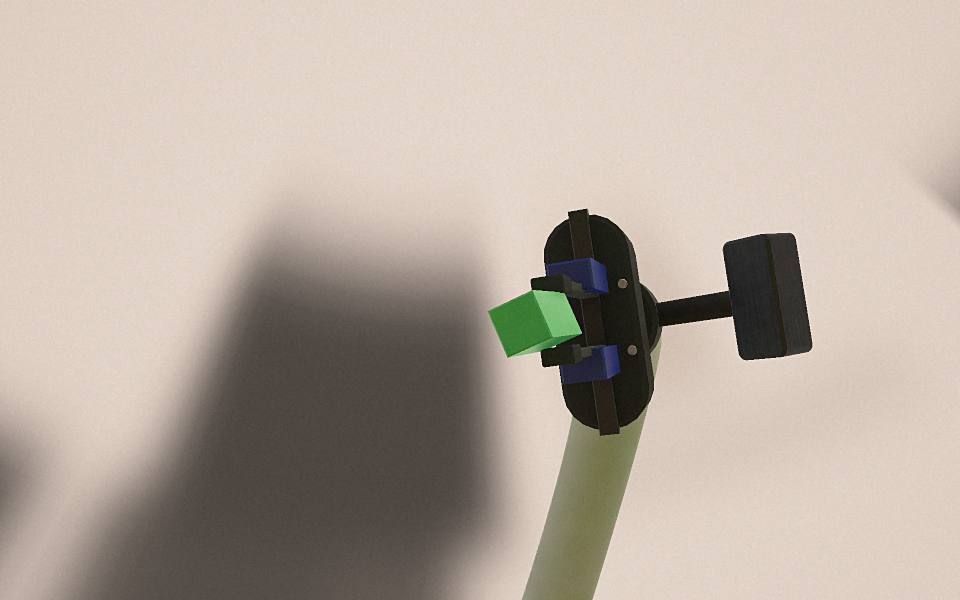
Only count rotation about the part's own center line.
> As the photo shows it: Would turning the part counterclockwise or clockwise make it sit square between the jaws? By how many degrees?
Clockwise, 16°
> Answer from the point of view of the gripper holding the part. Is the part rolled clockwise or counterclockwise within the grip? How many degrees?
Clockwise, 16°
